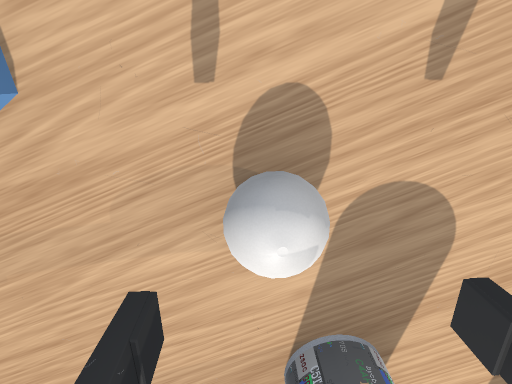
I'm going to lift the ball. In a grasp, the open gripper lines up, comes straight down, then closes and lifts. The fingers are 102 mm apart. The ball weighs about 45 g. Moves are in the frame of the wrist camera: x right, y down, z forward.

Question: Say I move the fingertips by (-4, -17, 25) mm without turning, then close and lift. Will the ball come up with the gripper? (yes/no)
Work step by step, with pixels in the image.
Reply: Open fingertips: (170, 251) and (407, 242)
Their height above the table: 48 mm
Way in: clear.
The fingers overlap it by 4 mm from their tips.
They meet a corner or a slope.
That's too steep for friction to hold.
Answer: no

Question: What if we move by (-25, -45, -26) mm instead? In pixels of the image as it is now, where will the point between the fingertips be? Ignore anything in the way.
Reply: (232, 172)

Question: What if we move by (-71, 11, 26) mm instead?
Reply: (134, 311)

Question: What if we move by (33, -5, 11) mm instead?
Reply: (391, 285)

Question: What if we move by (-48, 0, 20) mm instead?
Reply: (184, 289)

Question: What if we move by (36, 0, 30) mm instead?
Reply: (378, 283)

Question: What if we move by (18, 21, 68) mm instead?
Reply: (320, 299)
